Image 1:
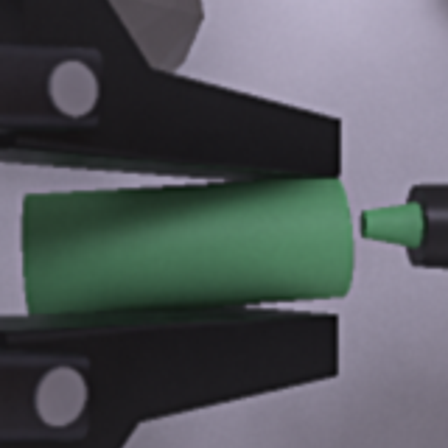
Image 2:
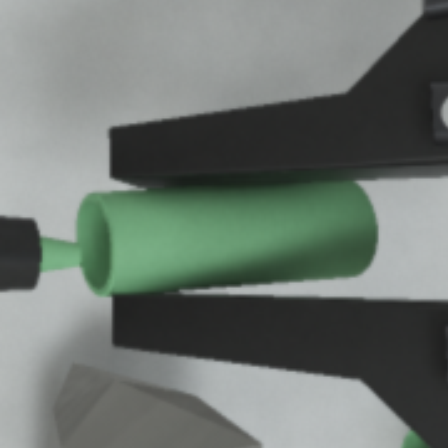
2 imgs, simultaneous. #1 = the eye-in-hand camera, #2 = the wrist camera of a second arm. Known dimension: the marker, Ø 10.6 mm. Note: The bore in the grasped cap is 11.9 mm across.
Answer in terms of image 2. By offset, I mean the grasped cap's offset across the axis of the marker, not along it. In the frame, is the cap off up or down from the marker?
up

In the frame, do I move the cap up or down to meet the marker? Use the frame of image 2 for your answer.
down

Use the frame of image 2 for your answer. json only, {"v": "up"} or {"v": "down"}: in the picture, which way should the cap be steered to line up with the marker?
{"v": "down"}

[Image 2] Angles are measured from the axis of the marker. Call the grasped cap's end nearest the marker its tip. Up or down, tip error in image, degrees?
Down 5°
